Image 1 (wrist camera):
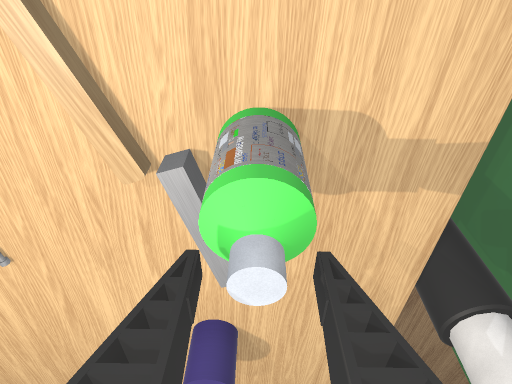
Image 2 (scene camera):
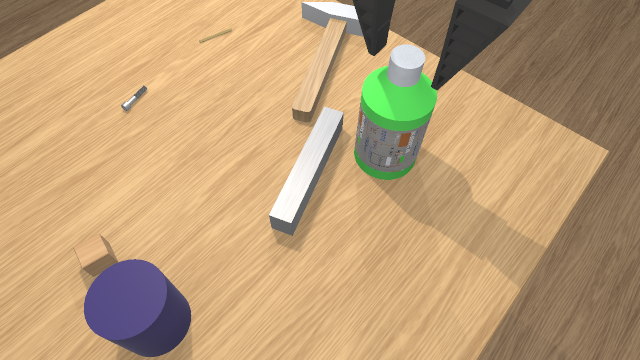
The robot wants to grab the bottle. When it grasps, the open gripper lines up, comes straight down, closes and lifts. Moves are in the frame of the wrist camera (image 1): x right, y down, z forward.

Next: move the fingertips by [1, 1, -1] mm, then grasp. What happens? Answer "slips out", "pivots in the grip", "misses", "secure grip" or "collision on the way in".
secure grip
